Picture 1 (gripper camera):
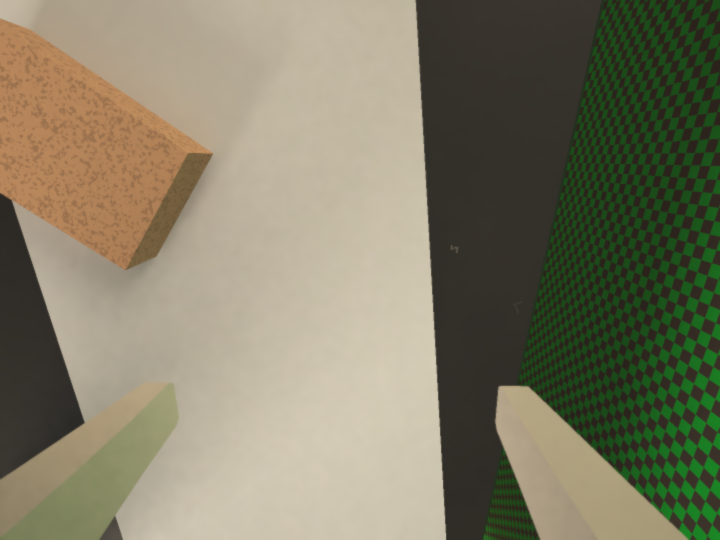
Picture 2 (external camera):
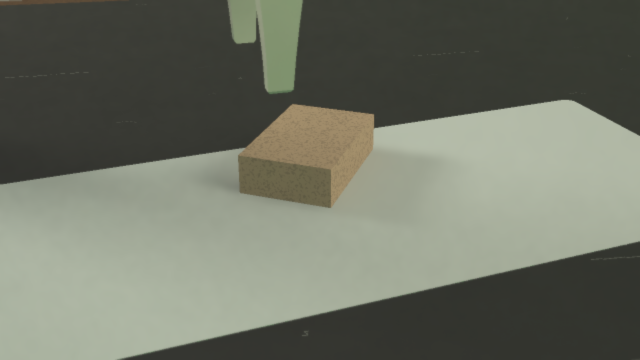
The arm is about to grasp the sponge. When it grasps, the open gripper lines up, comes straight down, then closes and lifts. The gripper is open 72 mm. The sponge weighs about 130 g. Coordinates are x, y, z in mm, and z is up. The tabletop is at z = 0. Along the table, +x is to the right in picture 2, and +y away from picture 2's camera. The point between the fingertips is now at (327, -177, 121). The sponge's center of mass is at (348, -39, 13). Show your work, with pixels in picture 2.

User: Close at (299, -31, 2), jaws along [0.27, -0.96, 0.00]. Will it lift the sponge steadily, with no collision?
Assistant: Open fingertips: (230, 142) and (249, 184)
Their height above the table: 2 mm
Way in: a finger hits the sponge at (256, 152).
Answer: No
